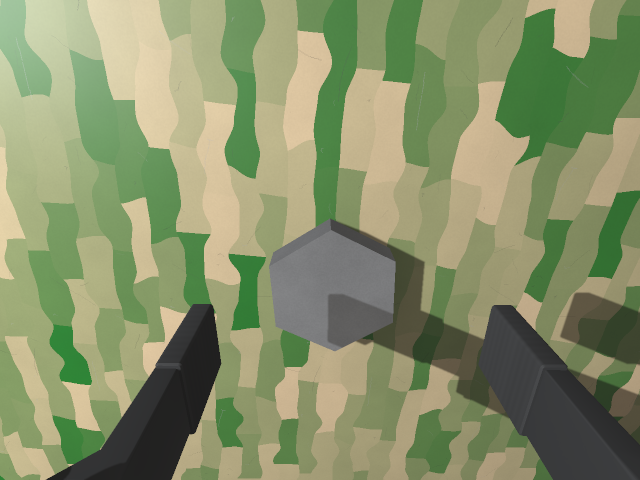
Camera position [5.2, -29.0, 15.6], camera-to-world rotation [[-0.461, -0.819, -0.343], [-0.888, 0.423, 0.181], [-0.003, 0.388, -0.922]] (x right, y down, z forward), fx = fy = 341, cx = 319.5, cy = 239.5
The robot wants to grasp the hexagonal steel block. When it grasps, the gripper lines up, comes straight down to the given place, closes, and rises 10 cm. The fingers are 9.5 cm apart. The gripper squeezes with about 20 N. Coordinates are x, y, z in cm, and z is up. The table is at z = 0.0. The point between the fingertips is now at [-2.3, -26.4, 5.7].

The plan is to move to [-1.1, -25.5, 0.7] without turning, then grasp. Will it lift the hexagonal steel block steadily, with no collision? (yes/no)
yes

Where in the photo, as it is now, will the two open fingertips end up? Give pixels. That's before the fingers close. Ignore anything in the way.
[216, 257] and [412, 258]

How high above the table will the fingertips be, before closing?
0.7 cm

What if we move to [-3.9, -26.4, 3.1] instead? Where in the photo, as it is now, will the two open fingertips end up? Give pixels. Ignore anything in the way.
[254, 323] and [468, 324]

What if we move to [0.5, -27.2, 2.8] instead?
[215, 232] and [452, 232]

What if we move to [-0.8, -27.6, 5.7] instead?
[222, 289] and [505, 290]

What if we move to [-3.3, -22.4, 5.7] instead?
[147, 393] and [391, 394]

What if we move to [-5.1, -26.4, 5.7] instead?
[258, 387] and [505, 388]

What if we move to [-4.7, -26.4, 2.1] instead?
[266, 323] and [466, 324]
